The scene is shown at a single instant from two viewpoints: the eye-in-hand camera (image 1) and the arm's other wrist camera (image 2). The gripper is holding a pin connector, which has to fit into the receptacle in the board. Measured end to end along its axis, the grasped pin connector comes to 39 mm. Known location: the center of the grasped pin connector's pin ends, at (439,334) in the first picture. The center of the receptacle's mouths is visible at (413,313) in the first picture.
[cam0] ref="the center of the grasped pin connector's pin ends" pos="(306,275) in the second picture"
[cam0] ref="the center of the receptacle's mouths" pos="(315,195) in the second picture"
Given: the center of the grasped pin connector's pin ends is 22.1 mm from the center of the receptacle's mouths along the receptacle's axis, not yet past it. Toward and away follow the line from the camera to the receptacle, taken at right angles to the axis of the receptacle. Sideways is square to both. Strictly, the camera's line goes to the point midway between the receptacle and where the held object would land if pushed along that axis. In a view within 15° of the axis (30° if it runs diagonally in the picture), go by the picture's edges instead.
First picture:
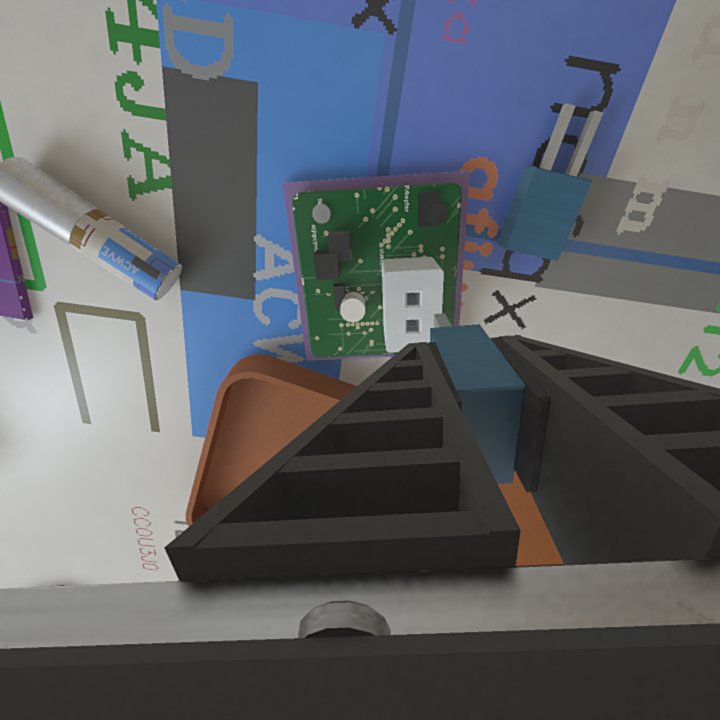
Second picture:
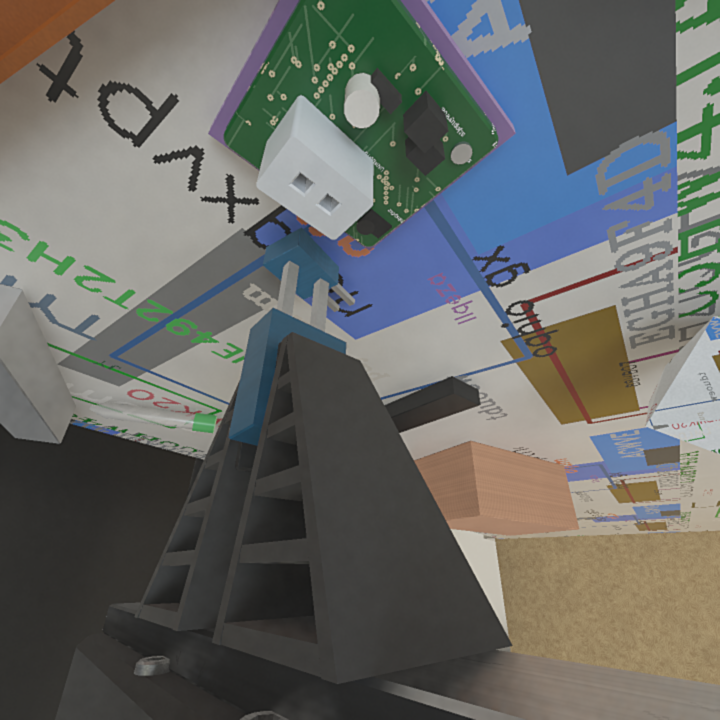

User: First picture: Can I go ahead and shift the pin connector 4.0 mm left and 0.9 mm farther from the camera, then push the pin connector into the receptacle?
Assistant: Yes. It's already straight, so go ahead.
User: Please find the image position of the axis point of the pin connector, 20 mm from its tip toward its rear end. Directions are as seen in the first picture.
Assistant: (457,376)
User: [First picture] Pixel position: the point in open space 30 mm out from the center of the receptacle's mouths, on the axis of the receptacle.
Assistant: (428,359)
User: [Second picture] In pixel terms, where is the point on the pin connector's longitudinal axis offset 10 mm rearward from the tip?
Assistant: (302,311)
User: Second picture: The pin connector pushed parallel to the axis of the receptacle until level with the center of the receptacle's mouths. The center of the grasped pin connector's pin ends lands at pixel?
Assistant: (314,209)
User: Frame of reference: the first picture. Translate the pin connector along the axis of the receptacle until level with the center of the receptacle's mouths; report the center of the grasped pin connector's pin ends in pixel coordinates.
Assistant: (425,304)
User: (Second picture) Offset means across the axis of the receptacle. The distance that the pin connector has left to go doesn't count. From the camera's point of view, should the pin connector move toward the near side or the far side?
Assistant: Toward the near side.
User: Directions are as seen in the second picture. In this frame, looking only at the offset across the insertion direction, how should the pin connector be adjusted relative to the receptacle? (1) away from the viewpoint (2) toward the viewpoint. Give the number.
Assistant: 2
